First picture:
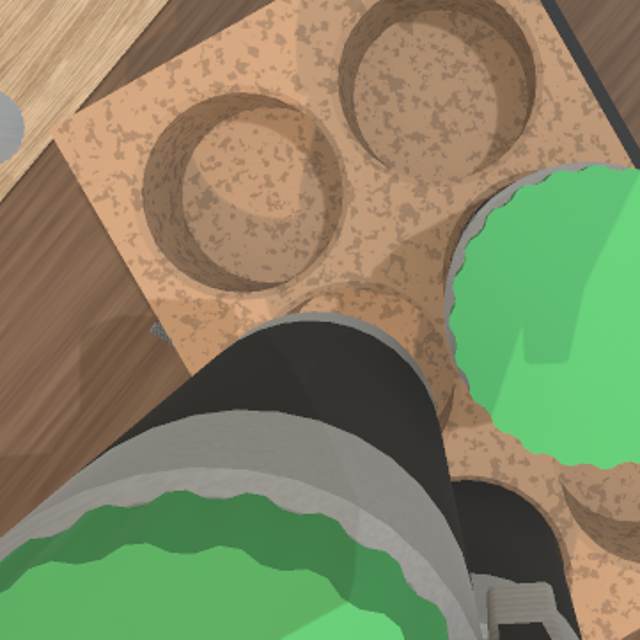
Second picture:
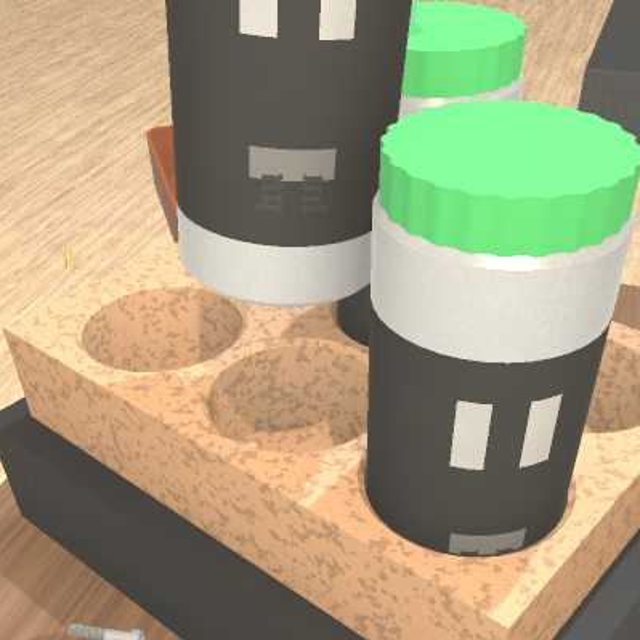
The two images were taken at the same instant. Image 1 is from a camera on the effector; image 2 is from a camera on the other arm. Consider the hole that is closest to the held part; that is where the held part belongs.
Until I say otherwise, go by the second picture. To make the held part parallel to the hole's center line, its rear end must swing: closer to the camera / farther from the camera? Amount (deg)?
Closer, 1.0°
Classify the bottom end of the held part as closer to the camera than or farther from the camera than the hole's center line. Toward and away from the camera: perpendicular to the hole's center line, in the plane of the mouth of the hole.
Closer
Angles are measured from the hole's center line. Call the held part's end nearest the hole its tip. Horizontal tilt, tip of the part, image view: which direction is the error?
Left
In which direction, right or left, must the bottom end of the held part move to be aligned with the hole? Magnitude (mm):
Right, 2 mm
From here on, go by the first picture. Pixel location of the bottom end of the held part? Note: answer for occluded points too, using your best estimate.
(316, 431)
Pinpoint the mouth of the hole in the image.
(354, 388)
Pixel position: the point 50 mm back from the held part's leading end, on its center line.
(289, 509)
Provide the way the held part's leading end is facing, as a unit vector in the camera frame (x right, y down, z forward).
[-0.11, -0.01, 0.99]
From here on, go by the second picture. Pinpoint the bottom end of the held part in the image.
(281, 260)
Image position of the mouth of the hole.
(296, 390)
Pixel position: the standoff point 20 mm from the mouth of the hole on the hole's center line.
(293, 338)
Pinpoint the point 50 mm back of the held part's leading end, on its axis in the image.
(287, 74)
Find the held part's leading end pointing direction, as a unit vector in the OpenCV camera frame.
[-0.07, 0.75, 0.66]
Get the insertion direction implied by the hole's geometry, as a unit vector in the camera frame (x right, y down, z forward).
[0.01, 0.73, 0.68]
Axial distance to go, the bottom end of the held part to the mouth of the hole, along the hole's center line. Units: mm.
47 mm
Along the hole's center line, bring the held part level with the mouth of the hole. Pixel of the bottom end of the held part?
(289, 392)
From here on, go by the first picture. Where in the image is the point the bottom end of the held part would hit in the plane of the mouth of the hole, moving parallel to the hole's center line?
(345, 388)
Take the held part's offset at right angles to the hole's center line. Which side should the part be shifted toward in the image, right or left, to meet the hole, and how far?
Right, 2 mm
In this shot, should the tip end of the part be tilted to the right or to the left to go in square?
It should be tilted to the right.
